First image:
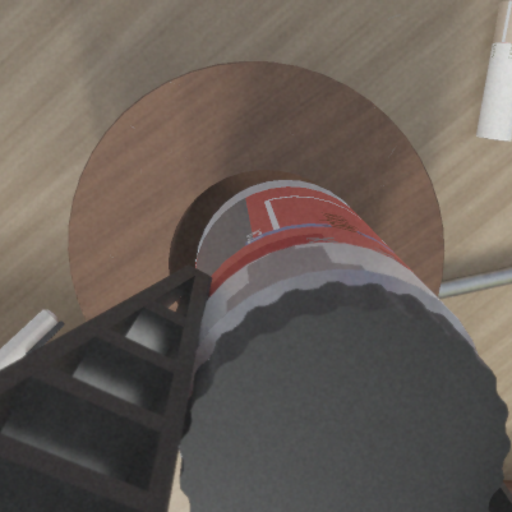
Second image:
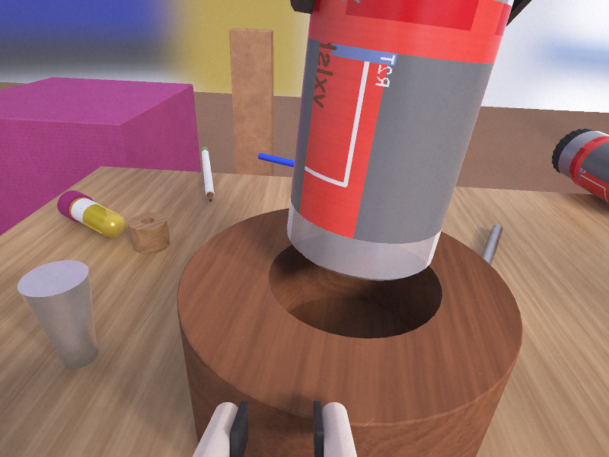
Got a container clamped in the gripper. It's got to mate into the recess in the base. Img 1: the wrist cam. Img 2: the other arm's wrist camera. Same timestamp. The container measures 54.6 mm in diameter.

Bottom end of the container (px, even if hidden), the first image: (285, 268)
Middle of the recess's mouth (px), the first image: (268, 270)
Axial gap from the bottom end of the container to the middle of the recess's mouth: 11.7 mm
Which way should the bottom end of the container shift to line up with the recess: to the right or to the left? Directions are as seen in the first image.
Left
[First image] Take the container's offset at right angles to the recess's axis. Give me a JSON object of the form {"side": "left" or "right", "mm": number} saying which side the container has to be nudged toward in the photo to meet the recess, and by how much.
{"side": "left", "mm": 5.6}
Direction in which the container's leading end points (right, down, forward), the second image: [-0.12, 0.88, 0.47]
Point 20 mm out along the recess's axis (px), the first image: (267, 285)
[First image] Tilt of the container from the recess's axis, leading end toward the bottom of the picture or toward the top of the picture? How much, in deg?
2 deg up
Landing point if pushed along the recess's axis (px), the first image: (285, 259)
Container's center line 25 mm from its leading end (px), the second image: (371, 179)
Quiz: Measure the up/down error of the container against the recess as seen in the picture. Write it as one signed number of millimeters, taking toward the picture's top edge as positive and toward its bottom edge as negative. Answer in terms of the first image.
+3.4 mm
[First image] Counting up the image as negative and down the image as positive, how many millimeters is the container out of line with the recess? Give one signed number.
-3.4 mm
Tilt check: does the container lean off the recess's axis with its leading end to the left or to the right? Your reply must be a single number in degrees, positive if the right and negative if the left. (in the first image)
-4
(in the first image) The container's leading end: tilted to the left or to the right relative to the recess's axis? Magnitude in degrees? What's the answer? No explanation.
4 deg left
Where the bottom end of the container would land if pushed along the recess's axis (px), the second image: (355, 266)
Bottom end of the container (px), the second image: (358, 241)
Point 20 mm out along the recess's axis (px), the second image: (359, 230)
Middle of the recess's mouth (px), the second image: (353, 276)
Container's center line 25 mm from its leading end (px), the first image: (293, 292)
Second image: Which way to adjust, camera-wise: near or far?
Near.
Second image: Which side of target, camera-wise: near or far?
Far.
